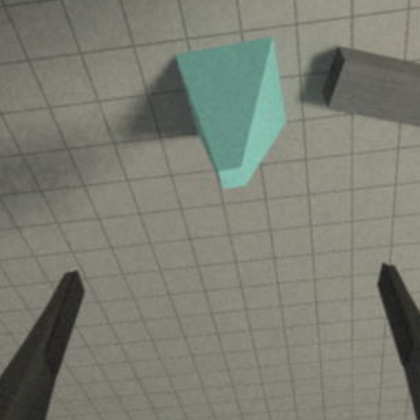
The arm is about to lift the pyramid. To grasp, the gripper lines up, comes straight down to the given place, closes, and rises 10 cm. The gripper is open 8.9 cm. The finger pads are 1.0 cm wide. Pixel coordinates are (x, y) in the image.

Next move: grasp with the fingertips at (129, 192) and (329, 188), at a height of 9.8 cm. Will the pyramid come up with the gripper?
No
